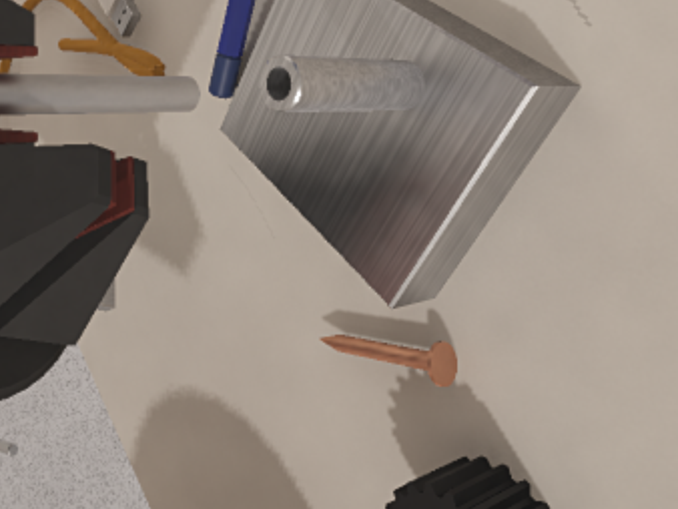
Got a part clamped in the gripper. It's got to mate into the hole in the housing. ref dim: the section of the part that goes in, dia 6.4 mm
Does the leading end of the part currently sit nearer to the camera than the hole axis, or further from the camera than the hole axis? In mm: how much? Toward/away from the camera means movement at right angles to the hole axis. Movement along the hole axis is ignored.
1.4 mm nearer

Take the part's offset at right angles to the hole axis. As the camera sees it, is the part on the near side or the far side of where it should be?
the near side

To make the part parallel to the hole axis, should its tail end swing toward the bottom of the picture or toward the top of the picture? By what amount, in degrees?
0.0 degrees
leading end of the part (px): [192, 94]
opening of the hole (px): [278, 83]
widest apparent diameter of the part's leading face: 24 px
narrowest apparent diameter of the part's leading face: 15 px
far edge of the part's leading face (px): [185, 94]
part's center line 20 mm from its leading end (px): [96, 94]
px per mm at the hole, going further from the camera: 3.6
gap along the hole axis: 22.5 mm
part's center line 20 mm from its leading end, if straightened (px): [96, 94]
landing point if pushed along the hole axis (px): [283, 94]
